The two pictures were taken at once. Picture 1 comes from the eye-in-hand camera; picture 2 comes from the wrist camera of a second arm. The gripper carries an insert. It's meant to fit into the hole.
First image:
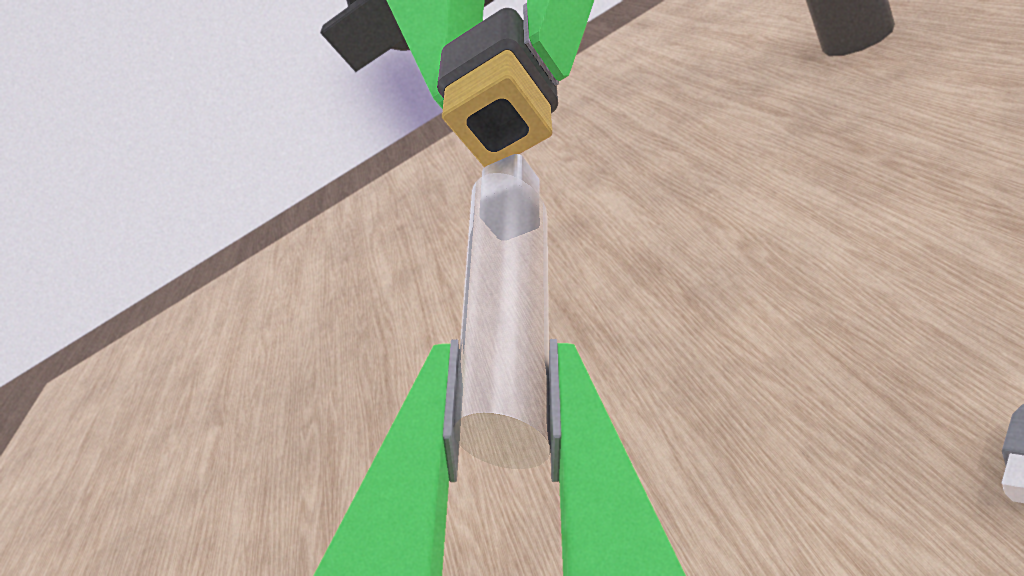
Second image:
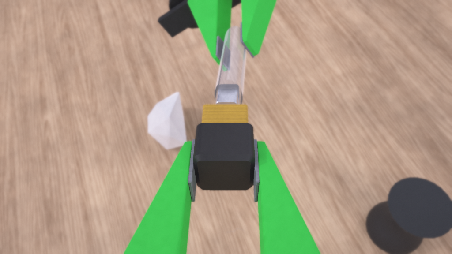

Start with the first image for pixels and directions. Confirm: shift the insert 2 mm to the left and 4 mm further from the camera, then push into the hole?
No. That move goes the wrong way. Swing the insert's tail end 5 degrees nearer to the camera, pivoting on its leading end. Turn it 4 degrees anticlockwise, as seen from its tail end. Shift the insert 2 mm to the left and 4 mm nearer to the camera. Then guide it straight in.

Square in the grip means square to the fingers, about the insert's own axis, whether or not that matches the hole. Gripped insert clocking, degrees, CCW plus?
+29°

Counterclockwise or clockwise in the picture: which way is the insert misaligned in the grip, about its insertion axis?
counterclockwise
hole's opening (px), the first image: (497, 126)
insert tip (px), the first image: (511, 174)
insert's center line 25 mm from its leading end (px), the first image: (507, 285)
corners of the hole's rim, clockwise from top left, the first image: (462, 120), (504, 94), (532, 131), (491, 155)
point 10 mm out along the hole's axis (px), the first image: (497, 159)
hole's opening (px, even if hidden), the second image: (225, 119)
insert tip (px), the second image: (226, 109)
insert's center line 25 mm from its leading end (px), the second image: (231, 72)
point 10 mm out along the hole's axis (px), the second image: (226, 99)
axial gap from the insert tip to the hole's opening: 9 mm
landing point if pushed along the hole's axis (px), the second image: (226, 127)
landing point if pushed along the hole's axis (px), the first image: (510, 144)

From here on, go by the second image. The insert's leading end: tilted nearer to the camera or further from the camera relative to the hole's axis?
nearer
